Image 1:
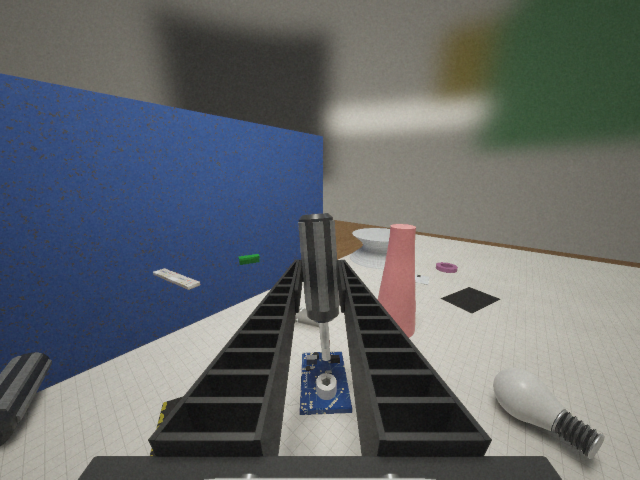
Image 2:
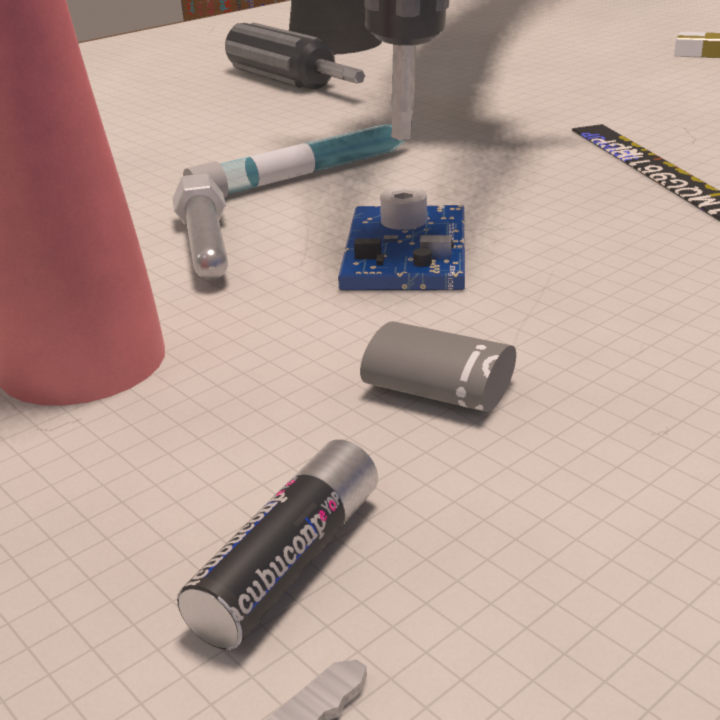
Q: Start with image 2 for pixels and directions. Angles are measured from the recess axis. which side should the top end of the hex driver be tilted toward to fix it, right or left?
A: left

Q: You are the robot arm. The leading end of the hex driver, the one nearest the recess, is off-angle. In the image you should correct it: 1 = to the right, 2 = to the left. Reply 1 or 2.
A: 1

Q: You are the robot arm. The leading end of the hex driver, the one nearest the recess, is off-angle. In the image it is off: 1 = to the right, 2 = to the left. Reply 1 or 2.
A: 2

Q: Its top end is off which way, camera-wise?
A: Toward the camera.

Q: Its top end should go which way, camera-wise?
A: Away from the camera.
